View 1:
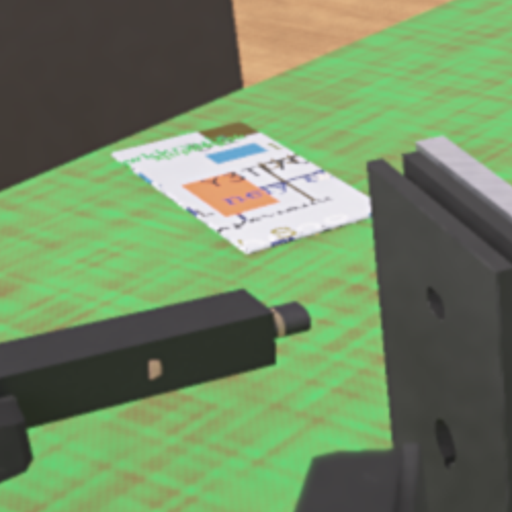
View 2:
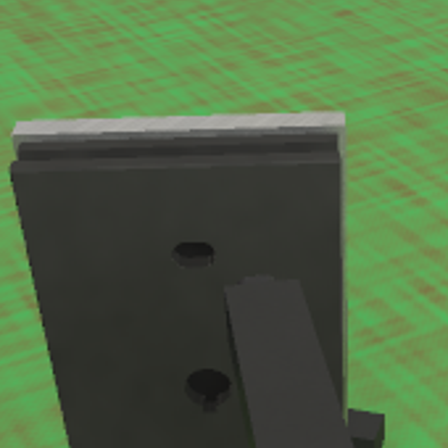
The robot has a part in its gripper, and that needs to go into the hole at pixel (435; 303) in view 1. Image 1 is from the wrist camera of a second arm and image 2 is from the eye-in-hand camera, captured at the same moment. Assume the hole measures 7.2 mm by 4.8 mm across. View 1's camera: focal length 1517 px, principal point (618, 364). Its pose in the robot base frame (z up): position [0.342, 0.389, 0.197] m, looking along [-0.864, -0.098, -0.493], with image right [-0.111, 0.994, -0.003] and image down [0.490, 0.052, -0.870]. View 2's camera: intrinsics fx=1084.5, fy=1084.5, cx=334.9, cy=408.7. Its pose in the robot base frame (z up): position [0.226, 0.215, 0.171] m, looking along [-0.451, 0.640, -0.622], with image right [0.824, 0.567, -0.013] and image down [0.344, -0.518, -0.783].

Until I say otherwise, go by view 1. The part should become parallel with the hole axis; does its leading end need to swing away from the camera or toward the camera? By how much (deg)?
Toward, 9 degrees
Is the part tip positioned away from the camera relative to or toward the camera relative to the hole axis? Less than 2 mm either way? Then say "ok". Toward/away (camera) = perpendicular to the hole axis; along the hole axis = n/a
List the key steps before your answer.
View 1: leading end at (302, 315), hole at (435, 303)
View 2: leading end at (256, 287), hole at (193, 255)
Let g be the gap along the axis, d the offset away from view 1's camera, and s the offset downward in view 1
s ≈ -3.3 mm
In view 1 it looks 20.3 mm out along the axis: 0.94 g + 0.34 d = 20.3
In view 2 it looks 9.4 mm across the axis (right is positive): -0.77 d + 0.64 s = 9.4
Solving: g = 27.0 mm, d = -15.0 mm
So: Toward
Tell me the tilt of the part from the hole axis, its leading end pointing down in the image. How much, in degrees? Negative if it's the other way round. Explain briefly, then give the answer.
Leading end at (302, 315)
30 mm back along its center line: (113, 361)
If it were straight, that would be at (106, 364)
The difference has a component of 1.4 px up in the image
At about 6.94 px/mm, that's 1.4 / 6.94 = 0.2 mm
Its back end leans asin(0.2 / 30) = 0° that way
So: 0
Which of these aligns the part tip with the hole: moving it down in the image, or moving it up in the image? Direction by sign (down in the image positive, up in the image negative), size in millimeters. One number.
3.3
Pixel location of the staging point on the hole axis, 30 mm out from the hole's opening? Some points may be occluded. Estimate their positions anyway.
(266, 346)
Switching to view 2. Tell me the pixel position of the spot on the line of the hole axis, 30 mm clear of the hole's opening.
(181, 359)
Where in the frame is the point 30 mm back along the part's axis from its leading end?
(286, 400)
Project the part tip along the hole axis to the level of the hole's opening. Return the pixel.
(259, 198)
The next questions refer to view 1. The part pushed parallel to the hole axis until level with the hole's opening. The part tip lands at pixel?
(461, 276)
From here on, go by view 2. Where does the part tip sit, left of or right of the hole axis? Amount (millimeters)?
Right, 10.0 mm
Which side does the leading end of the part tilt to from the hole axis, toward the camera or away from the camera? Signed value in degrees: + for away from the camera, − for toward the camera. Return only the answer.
6
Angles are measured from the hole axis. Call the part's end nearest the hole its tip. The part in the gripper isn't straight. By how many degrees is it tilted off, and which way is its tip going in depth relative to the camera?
6°, tip away from the camera
